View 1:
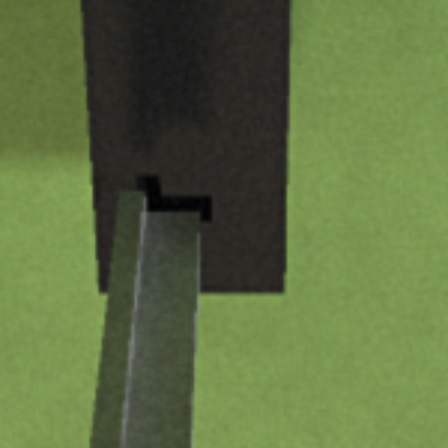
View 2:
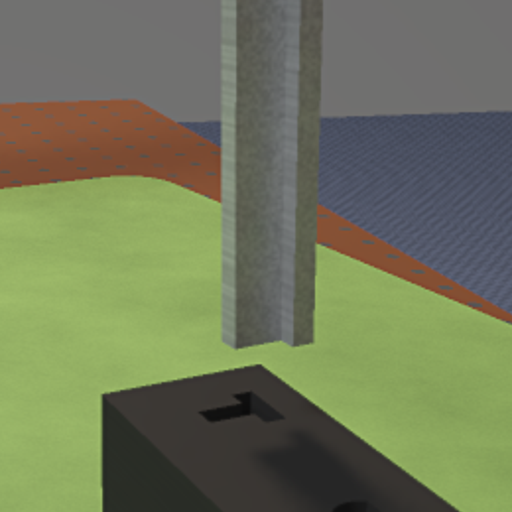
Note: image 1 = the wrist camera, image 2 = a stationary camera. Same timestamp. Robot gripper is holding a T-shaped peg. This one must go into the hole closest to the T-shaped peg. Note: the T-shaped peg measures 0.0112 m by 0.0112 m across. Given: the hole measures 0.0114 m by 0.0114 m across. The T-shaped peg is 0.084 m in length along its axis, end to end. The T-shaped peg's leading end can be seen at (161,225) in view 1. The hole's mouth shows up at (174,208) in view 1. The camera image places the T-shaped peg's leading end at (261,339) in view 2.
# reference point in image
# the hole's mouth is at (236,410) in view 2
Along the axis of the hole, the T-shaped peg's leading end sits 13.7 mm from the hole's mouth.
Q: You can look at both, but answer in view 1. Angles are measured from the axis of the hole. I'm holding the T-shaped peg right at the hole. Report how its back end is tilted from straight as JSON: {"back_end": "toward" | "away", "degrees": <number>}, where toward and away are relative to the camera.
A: {"back_end": "away", "degrees": 4}
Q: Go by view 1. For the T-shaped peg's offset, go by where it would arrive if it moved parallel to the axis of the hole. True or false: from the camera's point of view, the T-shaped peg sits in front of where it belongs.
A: True
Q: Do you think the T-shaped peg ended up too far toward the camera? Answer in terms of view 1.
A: Yes
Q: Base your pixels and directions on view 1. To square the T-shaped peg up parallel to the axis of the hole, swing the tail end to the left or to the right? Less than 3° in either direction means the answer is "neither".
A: neither
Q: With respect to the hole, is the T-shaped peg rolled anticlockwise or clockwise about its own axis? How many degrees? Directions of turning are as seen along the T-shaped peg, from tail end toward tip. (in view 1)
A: 0°
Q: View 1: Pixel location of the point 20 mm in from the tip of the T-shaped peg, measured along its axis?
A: (154,306)
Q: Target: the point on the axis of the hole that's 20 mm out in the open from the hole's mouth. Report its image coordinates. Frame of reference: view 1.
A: (169,274)
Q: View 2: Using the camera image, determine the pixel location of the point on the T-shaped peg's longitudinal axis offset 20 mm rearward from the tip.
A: (263,209)
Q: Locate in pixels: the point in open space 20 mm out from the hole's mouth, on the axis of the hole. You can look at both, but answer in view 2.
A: (241,292)
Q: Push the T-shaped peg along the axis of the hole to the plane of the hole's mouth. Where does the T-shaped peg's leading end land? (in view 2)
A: (257,420)
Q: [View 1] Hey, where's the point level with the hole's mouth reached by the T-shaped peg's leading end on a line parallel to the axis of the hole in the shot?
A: (165,182)
